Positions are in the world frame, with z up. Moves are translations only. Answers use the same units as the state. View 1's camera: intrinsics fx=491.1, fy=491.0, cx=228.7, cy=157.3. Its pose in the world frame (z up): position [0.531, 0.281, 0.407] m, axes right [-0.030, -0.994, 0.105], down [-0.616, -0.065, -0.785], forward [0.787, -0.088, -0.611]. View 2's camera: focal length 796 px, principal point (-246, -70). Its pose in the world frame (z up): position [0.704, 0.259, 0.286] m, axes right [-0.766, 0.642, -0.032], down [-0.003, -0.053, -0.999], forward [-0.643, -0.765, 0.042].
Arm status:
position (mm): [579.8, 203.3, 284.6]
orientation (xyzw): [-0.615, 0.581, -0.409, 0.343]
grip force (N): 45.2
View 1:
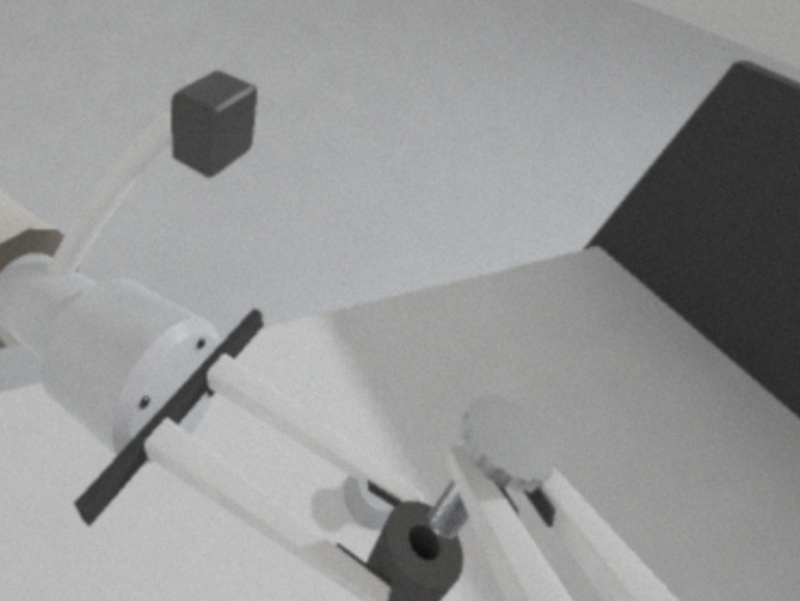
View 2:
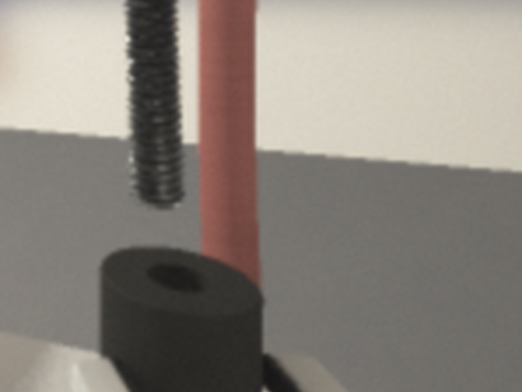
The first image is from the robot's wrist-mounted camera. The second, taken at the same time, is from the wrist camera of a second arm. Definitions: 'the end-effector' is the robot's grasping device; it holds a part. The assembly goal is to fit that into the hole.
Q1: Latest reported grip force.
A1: 45.2 N
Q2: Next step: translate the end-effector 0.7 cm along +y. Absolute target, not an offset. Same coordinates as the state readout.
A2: [579.8, 210.3, 284.6]
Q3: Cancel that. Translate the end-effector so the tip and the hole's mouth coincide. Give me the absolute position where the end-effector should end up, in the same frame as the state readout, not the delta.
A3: [578.1, 205.2, 272.9]
